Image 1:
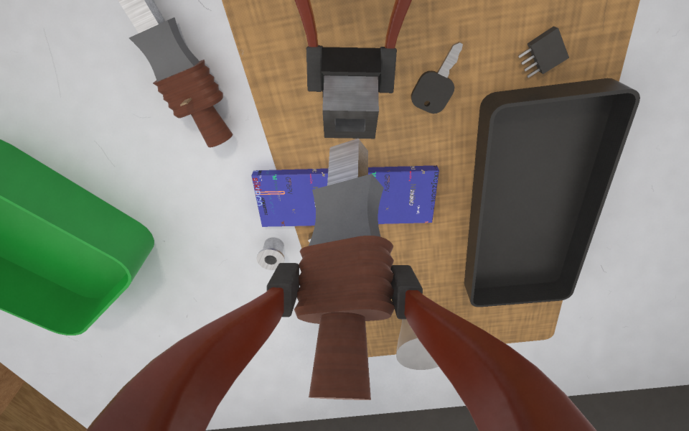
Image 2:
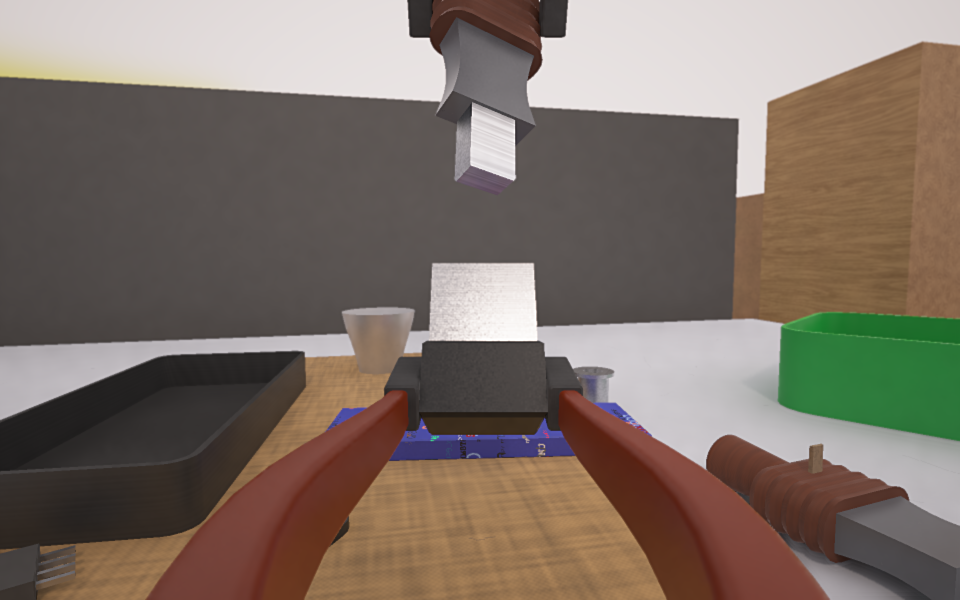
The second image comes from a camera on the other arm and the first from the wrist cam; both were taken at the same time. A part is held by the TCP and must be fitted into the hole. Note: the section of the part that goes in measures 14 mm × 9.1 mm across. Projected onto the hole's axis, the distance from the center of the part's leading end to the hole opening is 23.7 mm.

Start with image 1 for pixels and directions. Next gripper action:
Tilt the part's tail end 3 degrees to the far side, pivoting on its tip. Twist it 30 degrees clockwise, as seen from its tail end. Shift the part 15 mm to the far side. Then slide it straight in.
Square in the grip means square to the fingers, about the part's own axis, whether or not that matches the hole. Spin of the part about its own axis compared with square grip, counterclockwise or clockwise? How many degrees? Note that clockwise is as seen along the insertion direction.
Counterclockwise, 29 degrees
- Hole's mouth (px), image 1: [350, 125]
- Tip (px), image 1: [349, 148]
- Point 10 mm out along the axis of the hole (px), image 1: [349, 142]
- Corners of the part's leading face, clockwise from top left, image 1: [330, 147], [358, 138], [367, 149], [340, 157]
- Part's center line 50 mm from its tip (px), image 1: [345, 256]
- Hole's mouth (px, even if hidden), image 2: [482, 282]
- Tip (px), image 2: [484, 181]
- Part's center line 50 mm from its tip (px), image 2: [487, 44]
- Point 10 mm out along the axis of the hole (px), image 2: [482, 251]
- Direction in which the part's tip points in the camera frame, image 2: [-0.02, 0.93, -0.36]
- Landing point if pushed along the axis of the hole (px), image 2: [485, 256]
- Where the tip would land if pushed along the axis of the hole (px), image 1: [349, 105]
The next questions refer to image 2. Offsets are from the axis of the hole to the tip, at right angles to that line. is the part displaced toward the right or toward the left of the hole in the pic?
toward the right
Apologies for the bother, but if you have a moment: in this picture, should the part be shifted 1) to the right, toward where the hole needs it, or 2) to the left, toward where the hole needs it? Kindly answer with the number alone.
2
